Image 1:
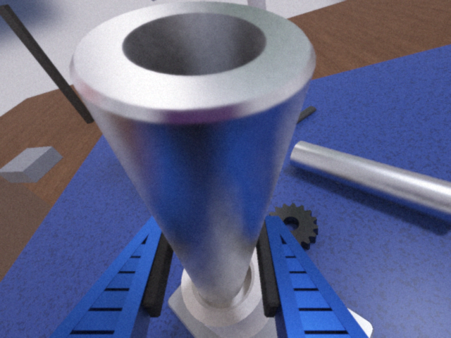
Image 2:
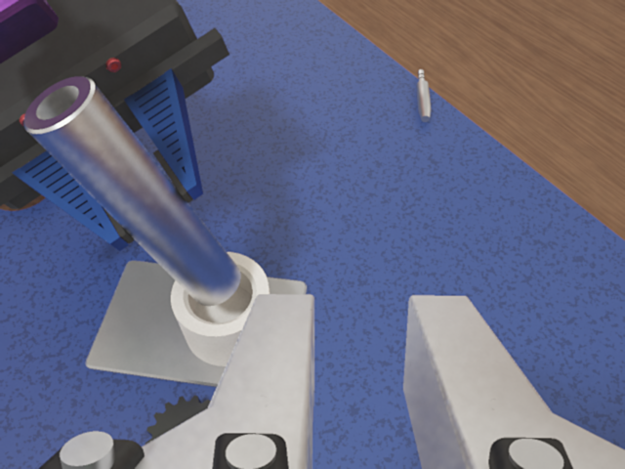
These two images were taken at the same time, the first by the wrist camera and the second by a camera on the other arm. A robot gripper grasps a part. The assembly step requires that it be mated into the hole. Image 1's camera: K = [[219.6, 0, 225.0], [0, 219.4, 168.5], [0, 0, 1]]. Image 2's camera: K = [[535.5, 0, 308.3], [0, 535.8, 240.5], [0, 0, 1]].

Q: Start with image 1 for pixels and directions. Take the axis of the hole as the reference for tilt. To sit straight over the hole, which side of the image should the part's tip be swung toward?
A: Right
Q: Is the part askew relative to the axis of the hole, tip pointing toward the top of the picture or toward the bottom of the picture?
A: up
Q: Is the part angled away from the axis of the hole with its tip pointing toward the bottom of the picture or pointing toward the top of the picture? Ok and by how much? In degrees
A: 9° up
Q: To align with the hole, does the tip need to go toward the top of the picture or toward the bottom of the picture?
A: up
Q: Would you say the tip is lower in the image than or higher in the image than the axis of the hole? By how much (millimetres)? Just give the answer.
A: 1.9 mm lower
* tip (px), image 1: (219, 274)
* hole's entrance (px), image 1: (222, 274)
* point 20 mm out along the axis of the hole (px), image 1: (208, 254)
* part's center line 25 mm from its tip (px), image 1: (217, 257)
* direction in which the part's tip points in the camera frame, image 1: [0.00, 0.61, 0.79]
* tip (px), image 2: (216, 282)
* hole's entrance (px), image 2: (219, 291)
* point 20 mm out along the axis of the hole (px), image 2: (212, 264)
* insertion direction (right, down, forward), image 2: [0.01, 0.59, 0.81]
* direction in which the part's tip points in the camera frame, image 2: [0.31, 0.56, 0.77]
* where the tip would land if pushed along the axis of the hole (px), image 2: (217, 288)
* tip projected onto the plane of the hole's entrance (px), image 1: (222, 278)
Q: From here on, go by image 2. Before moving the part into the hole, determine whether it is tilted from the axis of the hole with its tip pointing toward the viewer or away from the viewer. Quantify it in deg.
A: 6° toward
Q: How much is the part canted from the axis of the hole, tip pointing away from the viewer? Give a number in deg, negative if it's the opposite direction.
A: -6
